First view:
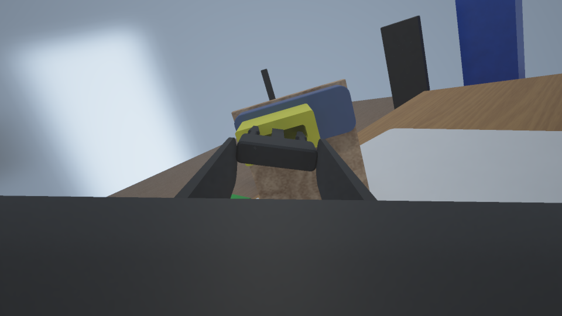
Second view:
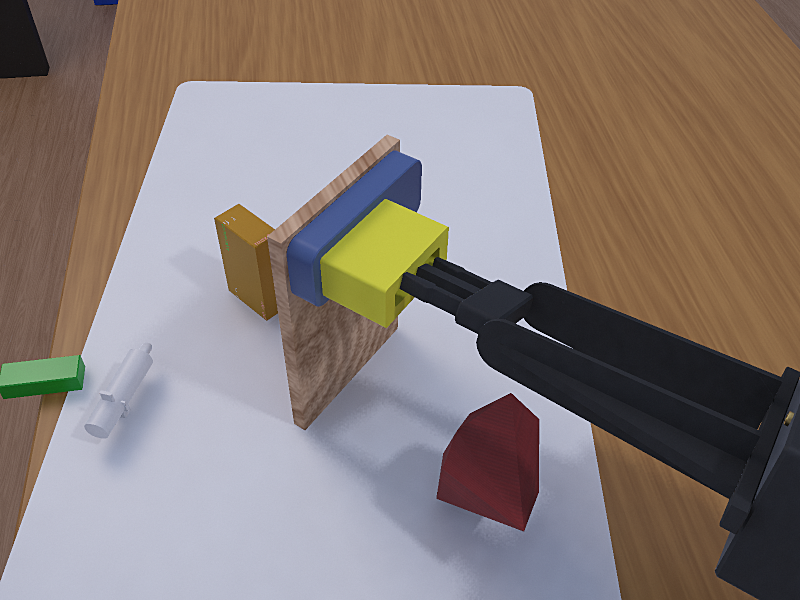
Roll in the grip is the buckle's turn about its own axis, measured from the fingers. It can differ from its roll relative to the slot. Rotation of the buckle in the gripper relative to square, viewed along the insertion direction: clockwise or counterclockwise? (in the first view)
Clockwise

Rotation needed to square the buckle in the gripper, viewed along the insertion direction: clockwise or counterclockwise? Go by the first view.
Counterclockwise

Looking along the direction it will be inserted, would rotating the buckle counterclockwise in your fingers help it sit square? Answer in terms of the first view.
Yes

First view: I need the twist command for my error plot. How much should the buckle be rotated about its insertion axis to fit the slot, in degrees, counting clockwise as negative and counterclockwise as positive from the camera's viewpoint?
24°

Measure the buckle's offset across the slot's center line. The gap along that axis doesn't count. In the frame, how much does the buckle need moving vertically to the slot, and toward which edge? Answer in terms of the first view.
3 mm, toward the bottom edge
